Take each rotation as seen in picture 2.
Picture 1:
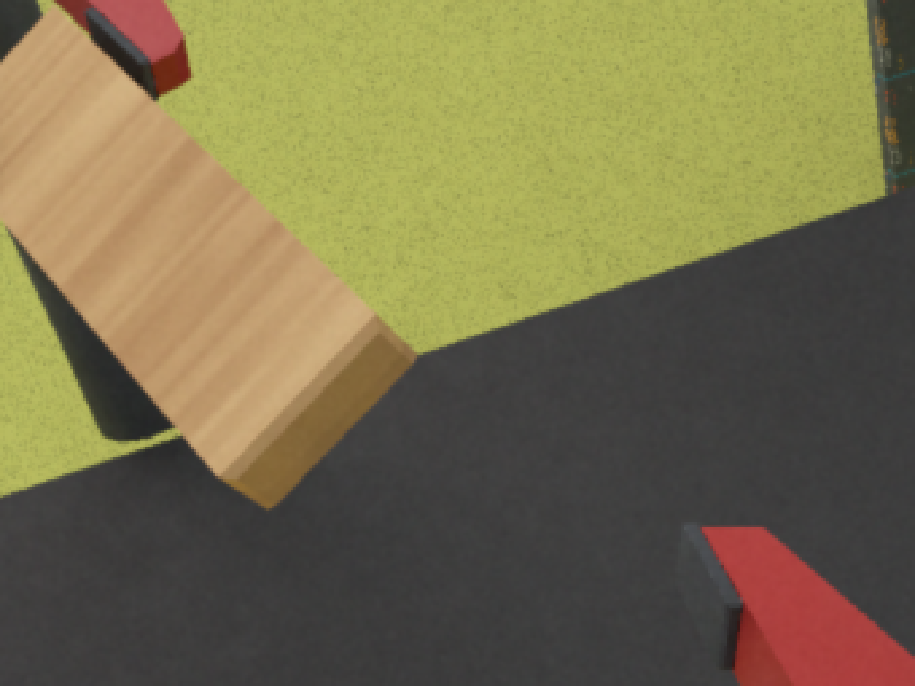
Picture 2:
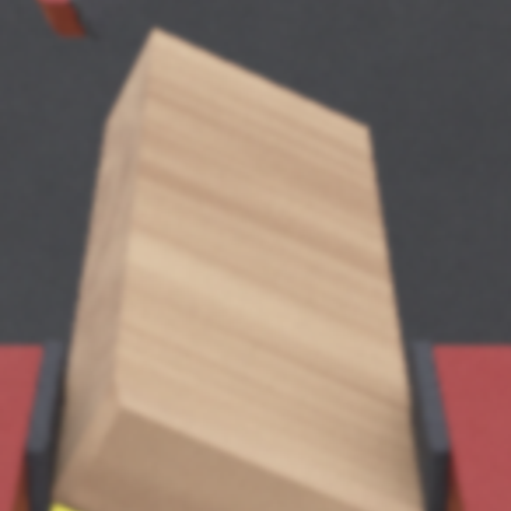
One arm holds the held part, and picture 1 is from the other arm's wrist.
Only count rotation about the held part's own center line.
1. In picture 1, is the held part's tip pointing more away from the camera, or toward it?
toward

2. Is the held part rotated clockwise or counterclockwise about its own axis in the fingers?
clockwise

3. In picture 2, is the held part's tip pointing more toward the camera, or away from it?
away
